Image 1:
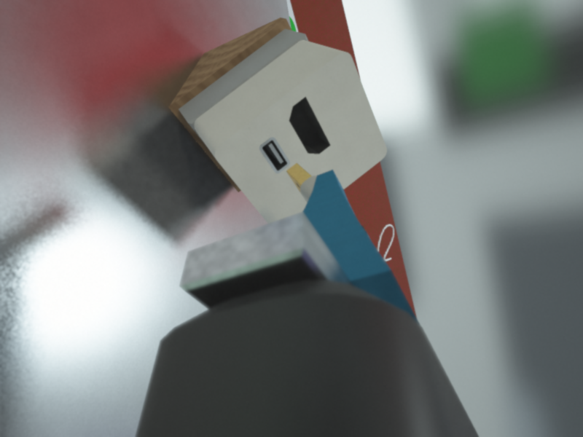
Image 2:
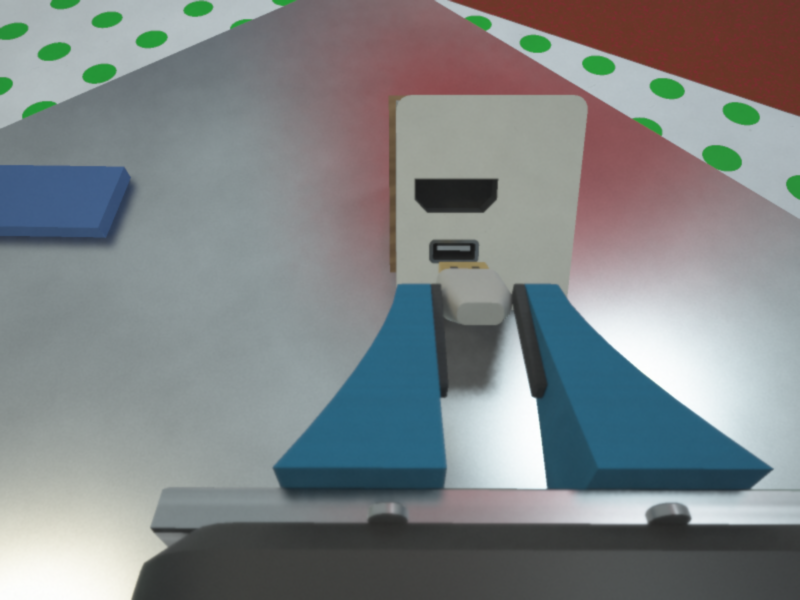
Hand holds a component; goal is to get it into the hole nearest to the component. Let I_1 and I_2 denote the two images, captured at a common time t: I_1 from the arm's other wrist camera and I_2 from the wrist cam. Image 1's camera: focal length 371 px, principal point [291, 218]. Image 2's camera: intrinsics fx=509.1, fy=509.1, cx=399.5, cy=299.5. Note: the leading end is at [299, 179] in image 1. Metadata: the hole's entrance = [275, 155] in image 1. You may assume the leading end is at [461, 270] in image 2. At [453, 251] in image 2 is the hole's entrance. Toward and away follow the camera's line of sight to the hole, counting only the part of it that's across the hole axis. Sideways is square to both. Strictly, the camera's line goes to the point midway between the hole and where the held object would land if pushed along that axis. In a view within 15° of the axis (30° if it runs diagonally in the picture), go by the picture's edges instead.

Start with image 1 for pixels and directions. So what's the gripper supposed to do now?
It's lined up and straight, so guide it straight in.
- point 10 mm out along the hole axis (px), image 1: [285, 166]
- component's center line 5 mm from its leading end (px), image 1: [305, 185]
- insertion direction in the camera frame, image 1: [-0.42, -0.49, 0.76]
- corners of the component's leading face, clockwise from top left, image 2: [438, 261], [485, 261], [484, 278], [438, 278]
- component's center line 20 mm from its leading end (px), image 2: [471, 293]
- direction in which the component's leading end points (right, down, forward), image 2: [0.01, -0.31, 0.95]
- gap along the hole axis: 21 mm
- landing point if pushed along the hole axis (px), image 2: [453, 251]
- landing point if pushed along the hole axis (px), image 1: [274, 156]
